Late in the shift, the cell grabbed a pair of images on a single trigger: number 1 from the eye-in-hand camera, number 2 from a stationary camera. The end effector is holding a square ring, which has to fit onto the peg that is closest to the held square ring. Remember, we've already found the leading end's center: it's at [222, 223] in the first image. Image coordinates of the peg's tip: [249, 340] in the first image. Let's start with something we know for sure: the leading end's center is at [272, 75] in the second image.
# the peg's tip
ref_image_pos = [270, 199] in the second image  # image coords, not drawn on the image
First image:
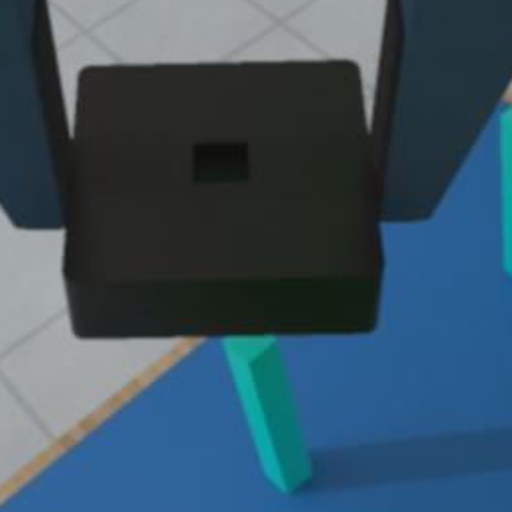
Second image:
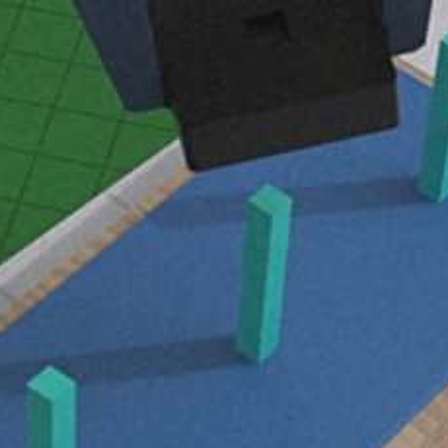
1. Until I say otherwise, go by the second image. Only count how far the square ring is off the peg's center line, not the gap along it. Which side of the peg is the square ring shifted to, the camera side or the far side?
The far side, 1.2 mm.

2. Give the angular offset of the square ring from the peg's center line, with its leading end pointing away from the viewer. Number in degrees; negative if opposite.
+4

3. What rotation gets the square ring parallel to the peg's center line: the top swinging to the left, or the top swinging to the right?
right

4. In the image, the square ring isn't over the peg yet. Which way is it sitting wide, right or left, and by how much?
Left, 1.6 mm

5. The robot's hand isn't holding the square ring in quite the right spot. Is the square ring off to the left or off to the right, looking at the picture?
It's off to the left.
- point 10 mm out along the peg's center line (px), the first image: [238, 302]
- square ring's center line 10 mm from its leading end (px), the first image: [221, 172]
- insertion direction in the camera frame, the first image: [0.18, 0.61, 0.77]
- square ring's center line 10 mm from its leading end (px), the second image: [267, 35]
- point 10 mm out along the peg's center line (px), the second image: [273, 161]
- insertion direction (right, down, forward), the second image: [-0.09, 0.61, 0.79]
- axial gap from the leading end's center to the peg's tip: 30.1 mm
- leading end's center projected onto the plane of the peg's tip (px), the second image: [262, 194]
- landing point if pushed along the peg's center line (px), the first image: [257, 347]
